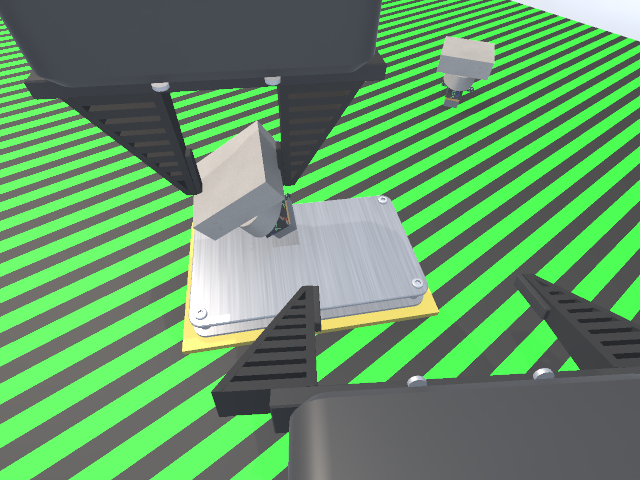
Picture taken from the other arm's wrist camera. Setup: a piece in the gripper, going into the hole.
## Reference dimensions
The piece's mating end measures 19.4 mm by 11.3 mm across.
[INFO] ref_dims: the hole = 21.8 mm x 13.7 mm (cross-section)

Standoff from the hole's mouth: 0.0049 m
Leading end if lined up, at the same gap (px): (283, 223)
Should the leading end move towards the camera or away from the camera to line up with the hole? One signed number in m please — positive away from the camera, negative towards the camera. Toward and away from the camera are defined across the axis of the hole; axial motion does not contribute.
-0.0025
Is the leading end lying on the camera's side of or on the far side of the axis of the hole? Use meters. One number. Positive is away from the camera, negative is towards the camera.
+0.0025
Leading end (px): (286, 220)
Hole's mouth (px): (283, 230)
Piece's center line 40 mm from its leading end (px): (232, 177)
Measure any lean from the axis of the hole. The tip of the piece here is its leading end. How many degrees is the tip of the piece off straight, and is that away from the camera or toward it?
6°, away from the camera
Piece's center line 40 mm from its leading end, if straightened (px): (281, 157)
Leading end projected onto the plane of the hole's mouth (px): (286, 226)
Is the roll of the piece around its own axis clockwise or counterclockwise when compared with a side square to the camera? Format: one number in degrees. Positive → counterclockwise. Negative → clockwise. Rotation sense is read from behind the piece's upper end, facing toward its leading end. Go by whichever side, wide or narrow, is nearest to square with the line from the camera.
-31
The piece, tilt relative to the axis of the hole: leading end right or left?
Right
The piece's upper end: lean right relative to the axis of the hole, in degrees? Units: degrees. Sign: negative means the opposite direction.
-34
